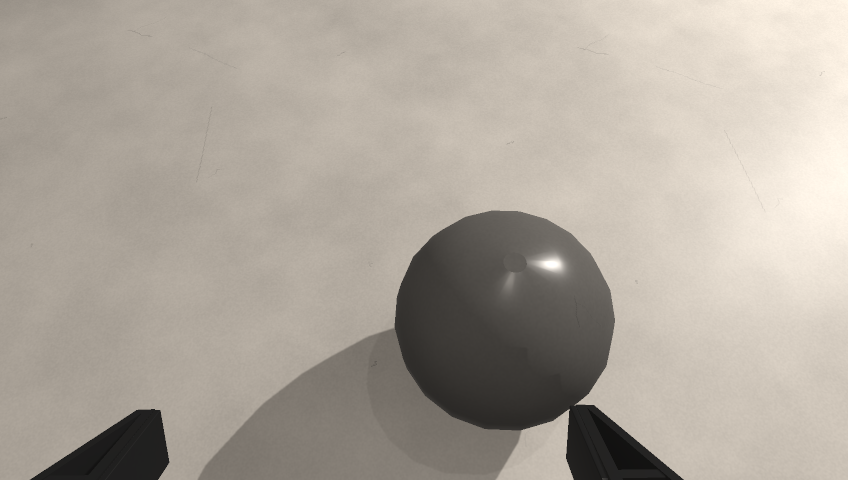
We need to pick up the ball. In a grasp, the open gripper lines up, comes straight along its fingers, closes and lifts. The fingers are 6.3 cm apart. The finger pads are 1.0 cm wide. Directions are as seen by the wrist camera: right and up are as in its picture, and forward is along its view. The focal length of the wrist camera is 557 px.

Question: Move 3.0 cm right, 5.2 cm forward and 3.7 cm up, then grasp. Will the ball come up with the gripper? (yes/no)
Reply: no

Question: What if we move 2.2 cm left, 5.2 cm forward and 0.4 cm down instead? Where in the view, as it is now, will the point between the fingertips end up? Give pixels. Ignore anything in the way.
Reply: (299, 378)

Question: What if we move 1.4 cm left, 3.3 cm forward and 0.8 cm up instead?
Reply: (317, 343)

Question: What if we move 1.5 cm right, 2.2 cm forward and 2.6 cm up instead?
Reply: (455, 264)
